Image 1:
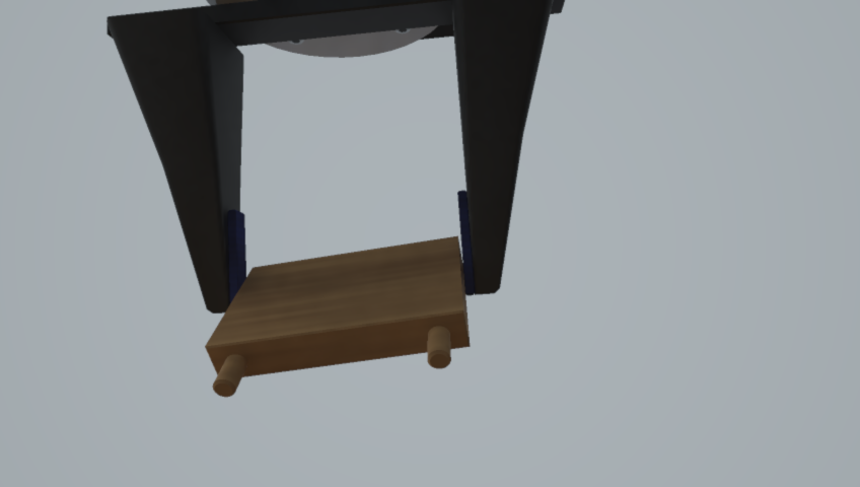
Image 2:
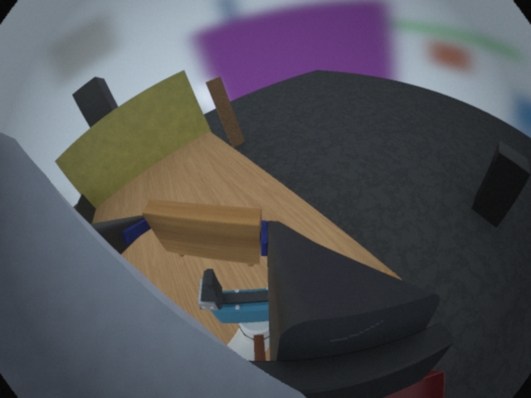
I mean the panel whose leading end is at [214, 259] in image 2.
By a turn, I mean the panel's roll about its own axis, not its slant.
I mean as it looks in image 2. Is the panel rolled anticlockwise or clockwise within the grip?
Clockwise
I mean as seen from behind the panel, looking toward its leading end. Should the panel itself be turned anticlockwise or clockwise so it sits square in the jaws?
Anticlockwise
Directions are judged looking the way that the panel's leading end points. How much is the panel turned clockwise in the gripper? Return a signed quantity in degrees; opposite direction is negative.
4
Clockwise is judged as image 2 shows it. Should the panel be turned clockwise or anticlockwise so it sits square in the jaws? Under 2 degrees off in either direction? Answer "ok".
Anticlockwise
